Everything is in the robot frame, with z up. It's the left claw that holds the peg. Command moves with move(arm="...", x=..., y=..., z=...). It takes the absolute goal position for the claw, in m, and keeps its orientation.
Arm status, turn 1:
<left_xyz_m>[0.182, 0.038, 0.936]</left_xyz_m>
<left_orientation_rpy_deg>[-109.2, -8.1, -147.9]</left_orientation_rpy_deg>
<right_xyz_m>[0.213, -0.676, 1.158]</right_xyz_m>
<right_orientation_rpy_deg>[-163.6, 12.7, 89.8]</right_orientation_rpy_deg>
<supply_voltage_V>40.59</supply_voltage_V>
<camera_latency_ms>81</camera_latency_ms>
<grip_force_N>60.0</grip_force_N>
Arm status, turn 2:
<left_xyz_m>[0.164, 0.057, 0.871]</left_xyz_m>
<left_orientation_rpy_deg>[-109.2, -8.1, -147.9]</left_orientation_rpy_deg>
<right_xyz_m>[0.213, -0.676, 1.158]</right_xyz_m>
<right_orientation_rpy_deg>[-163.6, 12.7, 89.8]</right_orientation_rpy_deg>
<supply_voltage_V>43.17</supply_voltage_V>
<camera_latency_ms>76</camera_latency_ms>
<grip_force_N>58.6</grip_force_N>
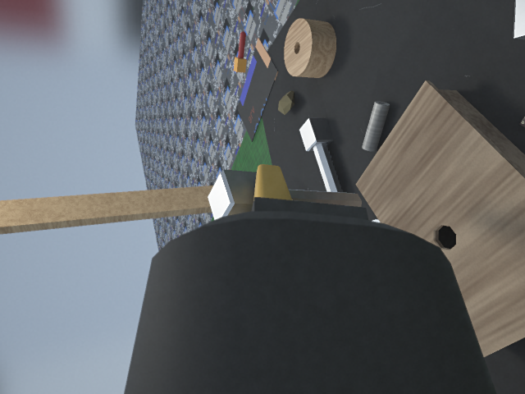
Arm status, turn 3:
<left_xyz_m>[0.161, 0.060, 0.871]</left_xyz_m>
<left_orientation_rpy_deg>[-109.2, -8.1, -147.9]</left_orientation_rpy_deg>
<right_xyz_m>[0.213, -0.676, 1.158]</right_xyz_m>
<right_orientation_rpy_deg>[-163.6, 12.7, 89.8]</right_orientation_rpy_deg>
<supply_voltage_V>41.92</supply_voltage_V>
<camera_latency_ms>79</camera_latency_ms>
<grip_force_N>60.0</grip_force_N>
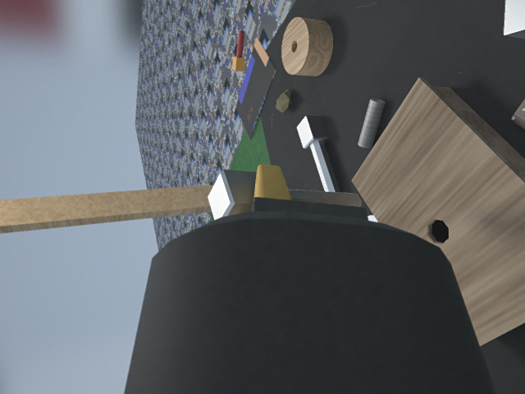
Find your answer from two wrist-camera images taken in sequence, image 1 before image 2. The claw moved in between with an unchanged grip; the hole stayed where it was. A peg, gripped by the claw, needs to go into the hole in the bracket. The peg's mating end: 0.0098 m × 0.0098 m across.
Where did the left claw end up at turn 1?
[0.182, 0.038, 0.936]
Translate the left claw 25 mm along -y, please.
move(arm="left", x=0.161, y=0.035, z=0.871)
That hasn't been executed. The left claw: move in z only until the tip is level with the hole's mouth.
move(arm="left", x=0.161, y=0.060, z=0.833)
